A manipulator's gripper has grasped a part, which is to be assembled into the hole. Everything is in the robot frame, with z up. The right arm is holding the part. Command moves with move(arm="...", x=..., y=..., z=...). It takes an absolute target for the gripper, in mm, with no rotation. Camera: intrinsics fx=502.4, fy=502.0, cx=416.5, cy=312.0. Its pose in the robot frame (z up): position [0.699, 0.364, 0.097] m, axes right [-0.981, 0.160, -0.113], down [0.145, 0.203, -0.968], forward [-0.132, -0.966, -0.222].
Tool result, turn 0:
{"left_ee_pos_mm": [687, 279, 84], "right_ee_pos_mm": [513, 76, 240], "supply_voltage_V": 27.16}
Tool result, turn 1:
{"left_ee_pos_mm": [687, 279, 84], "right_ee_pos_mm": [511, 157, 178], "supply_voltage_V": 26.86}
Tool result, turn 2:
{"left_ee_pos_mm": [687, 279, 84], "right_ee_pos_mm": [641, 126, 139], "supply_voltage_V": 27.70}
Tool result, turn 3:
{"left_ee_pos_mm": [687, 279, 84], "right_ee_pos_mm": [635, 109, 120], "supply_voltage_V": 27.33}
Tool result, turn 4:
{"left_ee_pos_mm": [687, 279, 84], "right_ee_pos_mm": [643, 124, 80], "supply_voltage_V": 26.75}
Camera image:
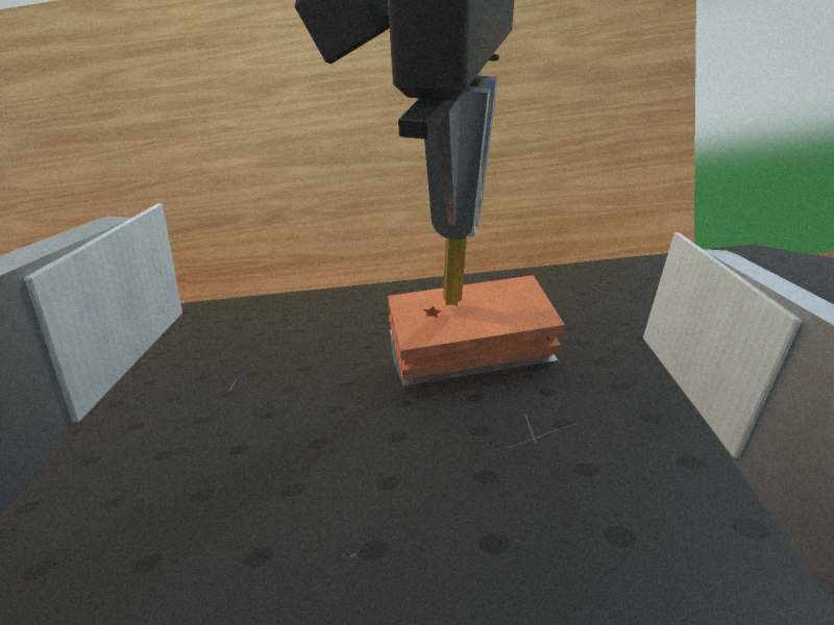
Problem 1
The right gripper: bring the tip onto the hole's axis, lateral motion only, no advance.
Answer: move(arm="right", x=654, y=124, z=80)
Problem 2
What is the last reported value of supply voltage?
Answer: 26.75 V
